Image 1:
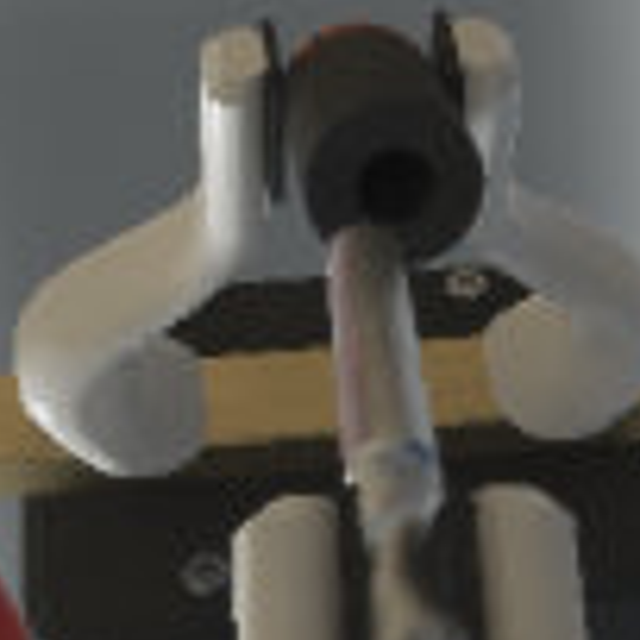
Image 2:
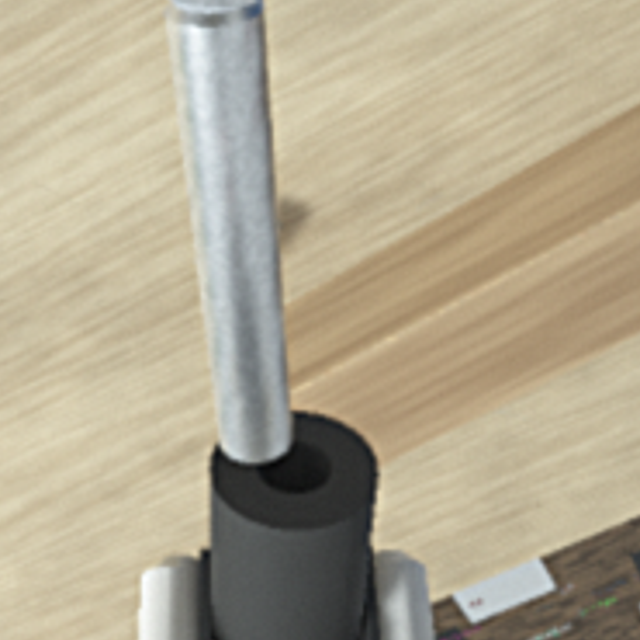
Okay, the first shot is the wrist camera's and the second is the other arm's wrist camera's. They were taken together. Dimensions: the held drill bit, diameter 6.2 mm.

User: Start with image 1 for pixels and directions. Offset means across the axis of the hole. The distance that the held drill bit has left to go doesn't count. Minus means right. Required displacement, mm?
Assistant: -4.6 mm

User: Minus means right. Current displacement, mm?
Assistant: 4.6 mm

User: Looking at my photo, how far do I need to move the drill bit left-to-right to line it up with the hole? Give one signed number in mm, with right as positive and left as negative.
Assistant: +4.6 mm

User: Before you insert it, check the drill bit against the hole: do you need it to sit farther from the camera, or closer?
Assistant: Closer

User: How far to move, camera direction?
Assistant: 2.1 mm toward the camera.

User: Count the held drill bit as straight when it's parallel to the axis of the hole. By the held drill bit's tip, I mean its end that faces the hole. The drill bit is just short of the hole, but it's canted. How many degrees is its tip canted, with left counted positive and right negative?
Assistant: -5°
